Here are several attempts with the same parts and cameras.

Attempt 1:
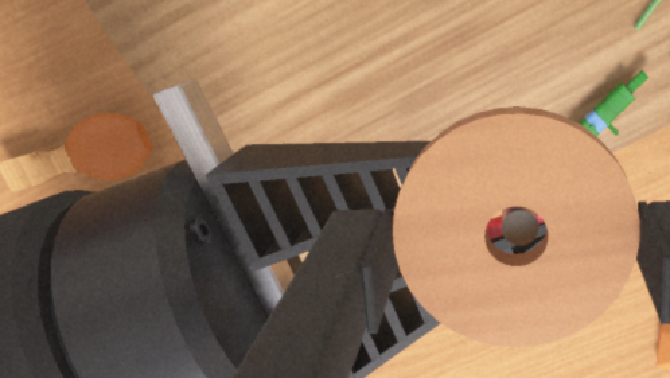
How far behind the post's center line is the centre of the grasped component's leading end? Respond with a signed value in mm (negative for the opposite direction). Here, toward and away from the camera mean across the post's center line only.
-1.8
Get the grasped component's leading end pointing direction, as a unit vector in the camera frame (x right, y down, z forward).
[-0.01, -0.38, 0.92]

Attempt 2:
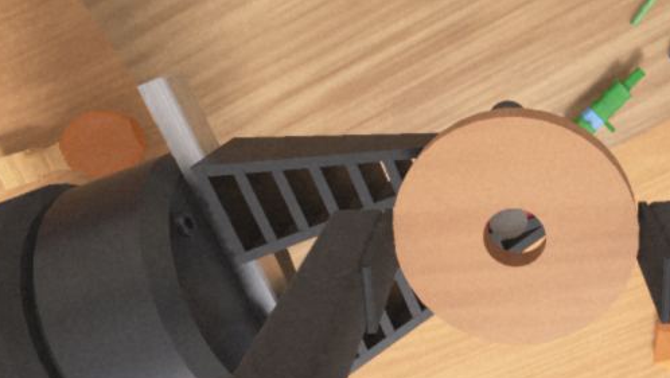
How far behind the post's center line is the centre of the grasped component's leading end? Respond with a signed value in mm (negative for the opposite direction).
-0.1
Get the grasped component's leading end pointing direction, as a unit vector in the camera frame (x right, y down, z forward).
[0.08, -0.43, 0.90]

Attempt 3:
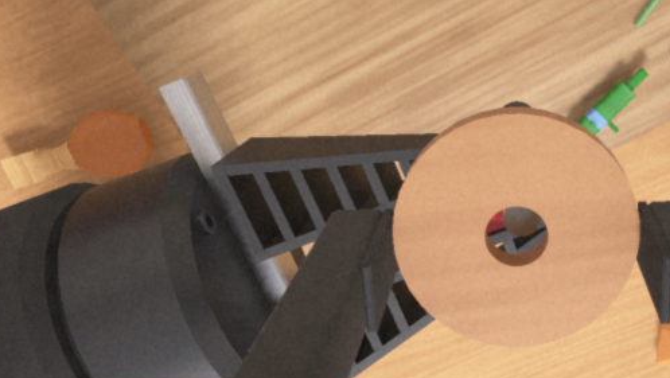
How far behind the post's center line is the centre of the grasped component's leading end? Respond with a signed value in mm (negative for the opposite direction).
-1.0
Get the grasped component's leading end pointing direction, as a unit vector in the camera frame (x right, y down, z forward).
[-0.01, -0.38, 0.92]

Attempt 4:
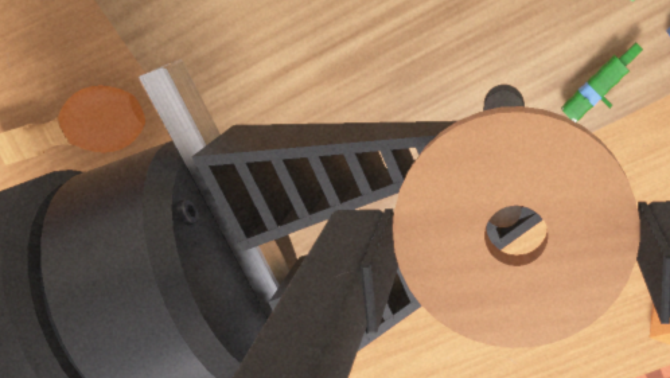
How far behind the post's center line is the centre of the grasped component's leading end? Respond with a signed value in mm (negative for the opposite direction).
0.4
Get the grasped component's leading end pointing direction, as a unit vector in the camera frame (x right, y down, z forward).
[0.01, -0.35, 0.94]

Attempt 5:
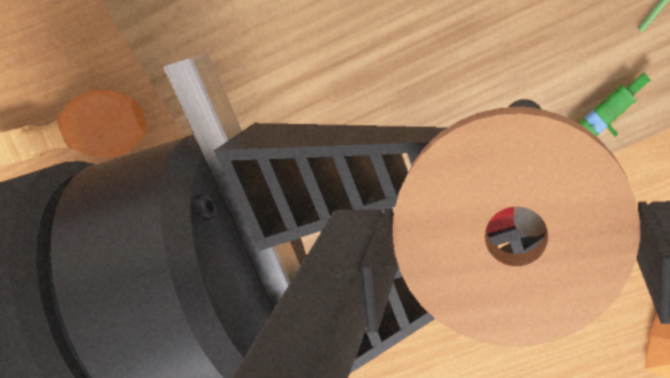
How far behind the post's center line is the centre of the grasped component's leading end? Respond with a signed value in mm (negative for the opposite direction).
0.2
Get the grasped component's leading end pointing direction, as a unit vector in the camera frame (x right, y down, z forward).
[-0.01, -0.38, 0.92]

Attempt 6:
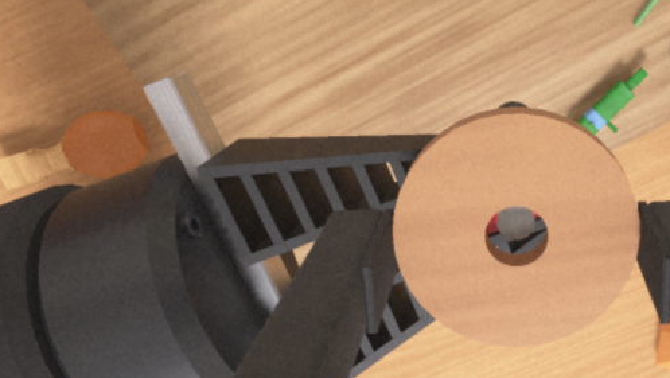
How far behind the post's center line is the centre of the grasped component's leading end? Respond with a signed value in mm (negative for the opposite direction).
0.0
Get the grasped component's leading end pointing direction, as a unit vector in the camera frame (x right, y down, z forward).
[-0.02, -0.38, 0.92]

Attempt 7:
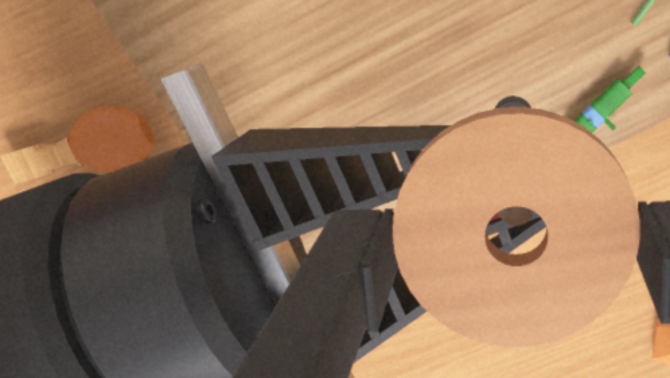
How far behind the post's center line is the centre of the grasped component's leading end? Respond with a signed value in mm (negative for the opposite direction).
-0.2
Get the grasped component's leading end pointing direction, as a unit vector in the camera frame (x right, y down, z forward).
[-0.02, -0.38, 0.92]

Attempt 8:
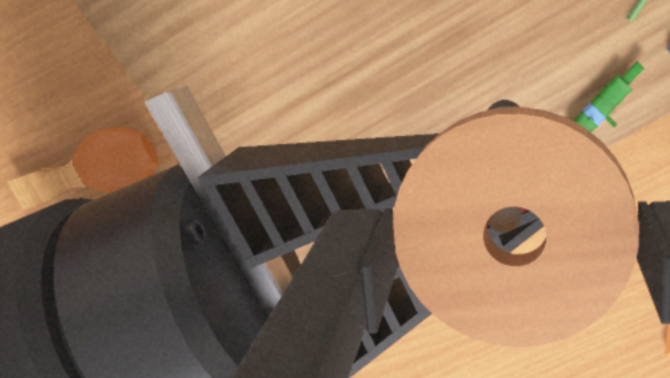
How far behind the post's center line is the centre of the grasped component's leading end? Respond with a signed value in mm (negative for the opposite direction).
-0.9
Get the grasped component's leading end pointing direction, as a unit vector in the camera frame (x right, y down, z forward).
[0.08, -0.38, 0.92]
